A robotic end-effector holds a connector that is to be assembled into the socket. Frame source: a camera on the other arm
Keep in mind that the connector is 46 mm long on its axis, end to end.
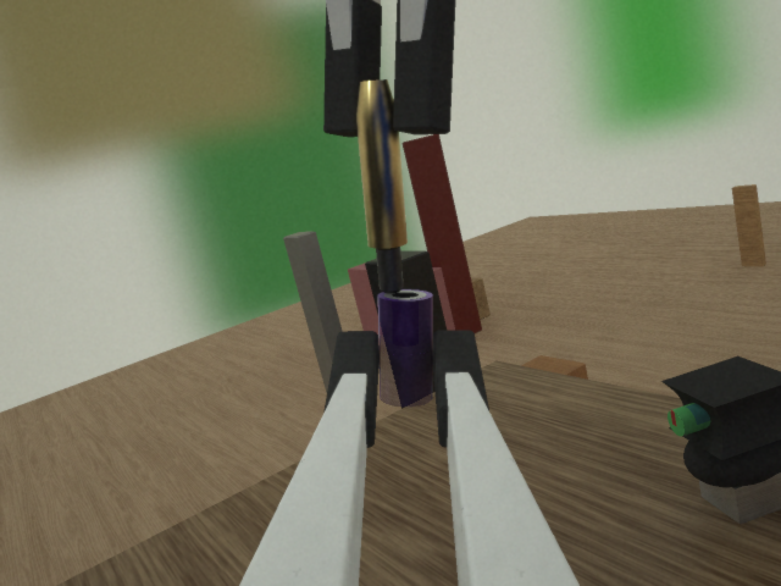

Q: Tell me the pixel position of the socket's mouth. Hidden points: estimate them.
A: [405, 295]

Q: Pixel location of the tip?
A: [391, 290]

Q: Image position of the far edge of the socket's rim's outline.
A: [404, 292]

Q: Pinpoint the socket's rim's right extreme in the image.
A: [418, 294]

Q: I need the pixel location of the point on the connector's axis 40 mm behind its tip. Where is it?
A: [376, 108]

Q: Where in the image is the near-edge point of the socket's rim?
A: [405, 298]

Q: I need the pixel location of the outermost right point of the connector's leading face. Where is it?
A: [400, 290]

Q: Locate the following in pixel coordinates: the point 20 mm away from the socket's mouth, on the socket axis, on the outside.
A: [404, 204]

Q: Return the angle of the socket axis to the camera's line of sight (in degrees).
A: 78°

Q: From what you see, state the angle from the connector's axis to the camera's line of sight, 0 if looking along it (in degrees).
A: 73°

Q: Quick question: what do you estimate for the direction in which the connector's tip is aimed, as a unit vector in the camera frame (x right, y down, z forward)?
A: [0.08, 0.95, 0.29]

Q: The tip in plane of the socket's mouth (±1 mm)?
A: yes

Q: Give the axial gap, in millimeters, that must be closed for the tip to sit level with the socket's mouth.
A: 0.4 mm

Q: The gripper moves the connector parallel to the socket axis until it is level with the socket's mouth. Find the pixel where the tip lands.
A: [391, 292]

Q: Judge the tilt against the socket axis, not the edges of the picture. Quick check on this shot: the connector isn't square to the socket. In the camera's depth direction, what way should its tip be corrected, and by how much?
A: Toward the camera, 5°

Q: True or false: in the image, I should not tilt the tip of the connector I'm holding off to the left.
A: False
